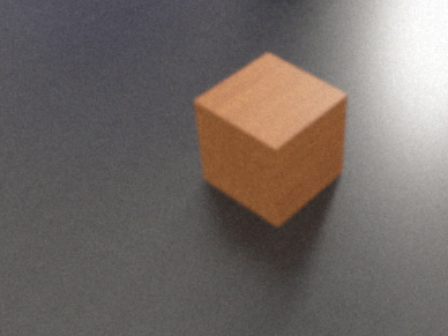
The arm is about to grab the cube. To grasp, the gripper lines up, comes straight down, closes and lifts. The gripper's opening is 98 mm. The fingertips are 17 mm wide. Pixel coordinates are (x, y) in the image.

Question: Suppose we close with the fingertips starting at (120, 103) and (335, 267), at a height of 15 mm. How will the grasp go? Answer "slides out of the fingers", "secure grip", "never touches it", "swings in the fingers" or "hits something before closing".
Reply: secure grip
